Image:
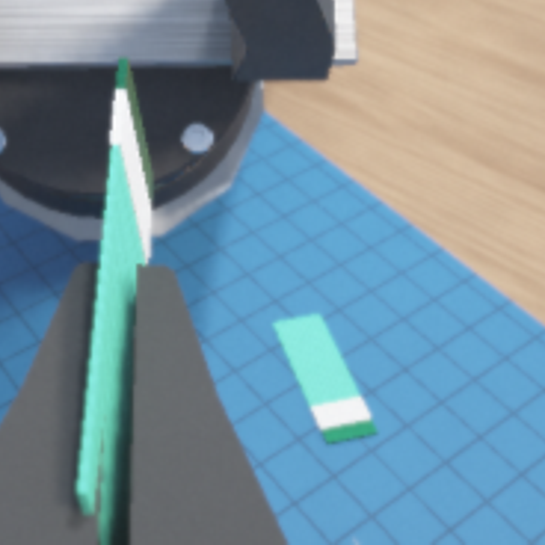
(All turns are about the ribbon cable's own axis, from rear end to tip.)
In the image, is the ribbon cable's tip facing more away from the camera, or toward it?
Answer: away

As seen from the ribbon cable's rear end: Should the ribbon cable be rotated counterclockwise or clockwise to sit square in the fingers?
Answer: clockwise

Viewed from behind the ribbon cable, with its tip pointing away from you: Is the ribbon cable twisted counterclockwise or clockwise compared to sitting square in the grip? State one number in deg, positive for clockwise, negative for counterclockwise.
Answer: -11
